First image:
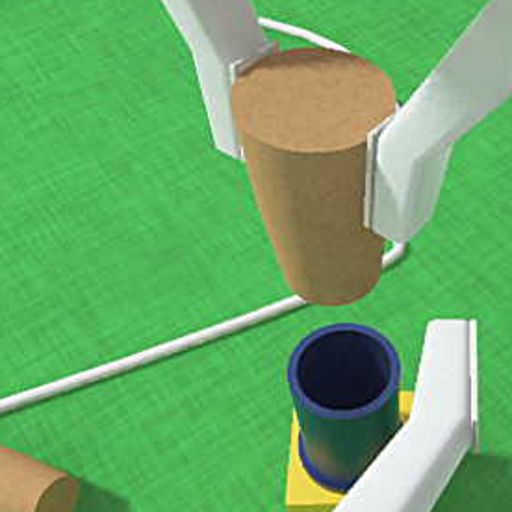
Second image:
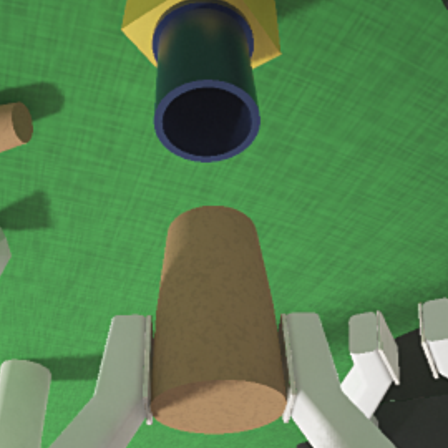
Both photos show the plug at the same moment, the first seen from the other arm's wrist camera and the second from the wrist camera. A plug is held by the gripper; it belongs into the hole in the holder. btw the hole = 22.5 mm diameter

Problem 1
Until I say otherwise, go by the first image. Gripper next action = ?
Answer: It's lined up and straight, so slide it straight in.
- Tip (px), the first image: [333, 267]
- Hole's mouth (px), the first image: [344, 368]
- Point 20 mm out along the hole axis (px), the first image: [339, 320]
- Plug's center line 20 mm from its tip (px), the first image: [324, 190]
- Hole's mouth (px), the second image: [207, 123]
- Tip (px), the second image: [212, 235]
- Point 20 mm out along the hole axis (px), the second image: [209, 177]
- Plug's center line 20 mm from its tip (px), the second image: [215, 318]
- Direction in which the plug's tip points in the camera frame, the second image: [0.00, -0.87, 0.50]
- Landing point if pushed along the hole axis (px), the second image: [206, 123]
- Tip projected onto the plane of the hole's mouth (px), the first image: [344, 368]
